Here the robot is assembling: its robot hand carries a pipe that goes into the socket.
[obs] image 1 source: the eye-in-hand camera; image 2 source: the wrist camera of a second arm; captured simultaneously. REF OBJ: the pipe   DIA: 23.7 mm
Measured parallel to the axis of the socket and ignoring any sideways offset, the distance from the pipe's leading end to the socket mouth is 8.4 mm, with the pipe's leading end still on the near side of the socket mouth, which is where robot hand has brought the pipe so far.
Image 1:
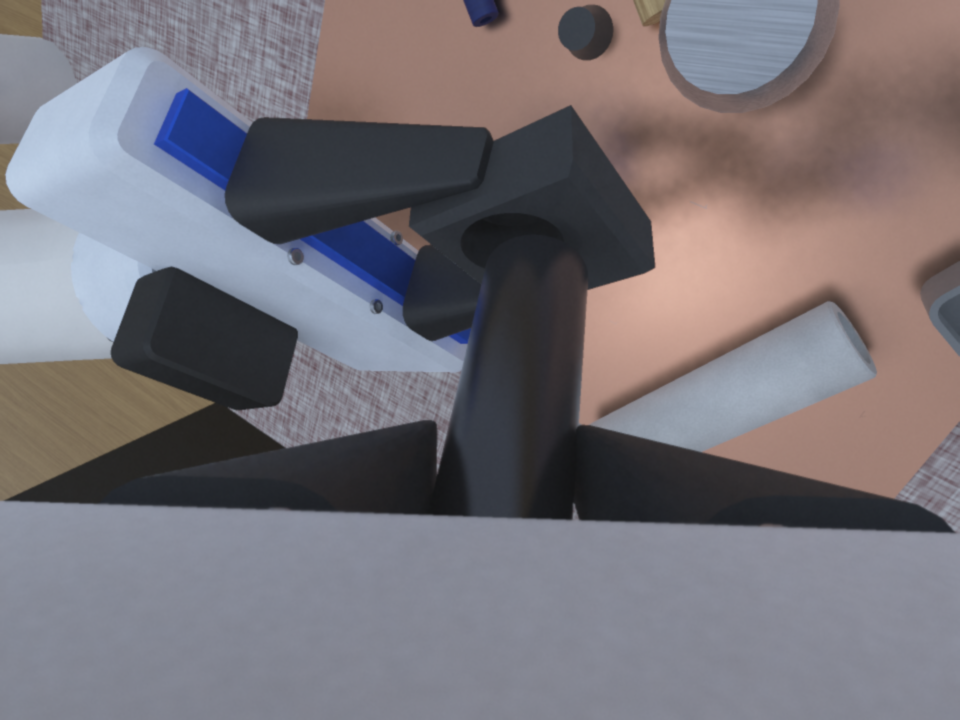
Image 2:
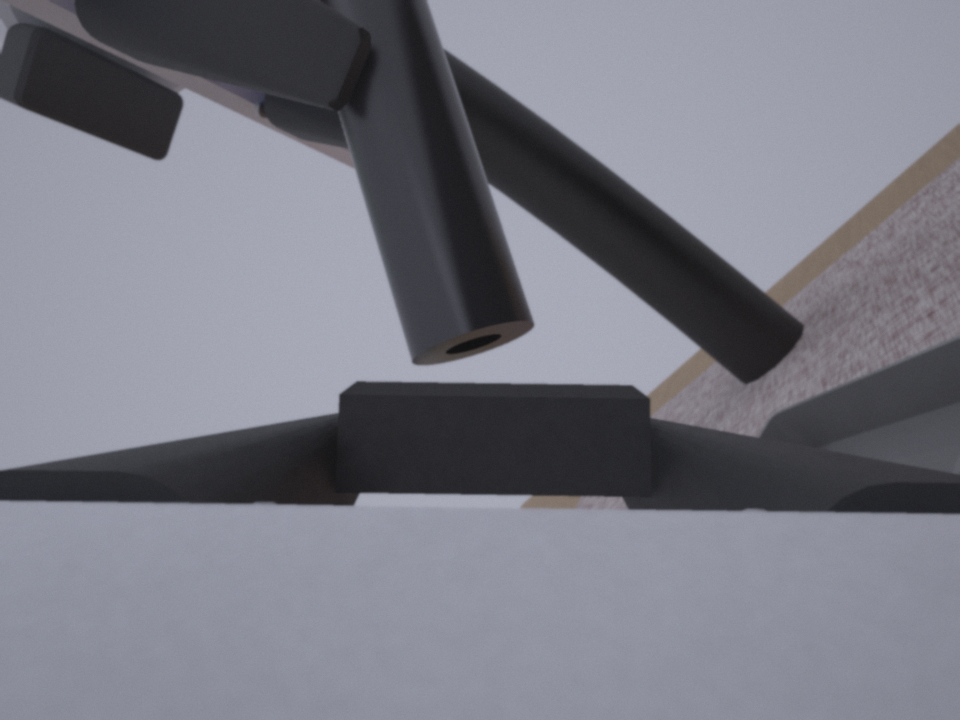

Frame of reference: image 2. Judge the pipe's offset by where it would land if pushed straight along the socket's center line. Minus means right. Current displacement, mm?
-3.3 mm
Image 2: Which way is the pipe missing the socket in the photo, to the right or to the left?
It's missing it to the right.
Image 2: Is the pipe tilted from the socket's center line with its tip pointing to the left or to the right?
right
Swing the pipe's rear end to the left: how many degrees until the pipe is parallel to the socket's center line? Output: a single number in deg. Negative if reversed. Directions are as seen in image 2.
-18
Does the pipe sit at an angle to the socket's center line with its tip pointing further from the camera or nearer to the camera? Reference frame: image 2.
nearer
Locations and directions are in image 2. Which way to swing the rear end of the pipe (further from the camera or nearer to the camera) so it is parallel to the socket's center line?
nearer
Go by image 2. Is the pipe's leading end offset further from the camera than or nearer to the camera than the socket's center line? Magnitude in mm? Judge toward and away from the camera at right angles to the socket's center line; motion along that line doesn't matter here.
further, 4.6 mm
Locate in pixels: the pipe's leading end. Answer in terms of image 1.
(536, 276)
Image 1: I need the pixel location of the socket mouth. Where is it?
(512, 245)
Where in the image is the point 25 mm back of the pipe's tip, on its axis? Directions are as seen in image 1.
(524, 356)
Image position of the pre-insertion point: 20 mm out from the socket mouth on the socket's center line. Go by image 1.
(510, 320)
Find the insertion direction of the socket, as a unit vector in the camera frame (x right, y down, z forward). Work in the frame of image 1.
[0.04, -0.91, 0.42]
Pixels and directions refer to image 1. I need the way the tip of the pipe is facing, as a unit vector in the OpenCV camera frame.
[0.16, -0.74, 0.66]
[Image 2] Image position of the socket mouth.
(454, 388)
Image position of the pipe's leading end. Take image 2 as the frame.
(473, 344)
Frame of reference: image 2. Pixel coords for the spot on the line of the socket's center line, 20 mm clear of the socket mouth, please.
(456, 277)
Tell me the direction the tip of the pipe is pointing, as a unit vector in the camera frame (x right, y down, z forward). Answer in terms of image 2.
[0.30, 0.94, -0.16]
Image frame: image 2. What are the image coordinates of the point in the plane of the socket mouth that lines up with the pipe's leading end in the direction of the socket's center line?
(473, 389)
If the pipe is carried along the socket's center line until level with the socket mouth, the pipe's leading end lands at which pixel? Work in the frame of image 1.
(536, 246)
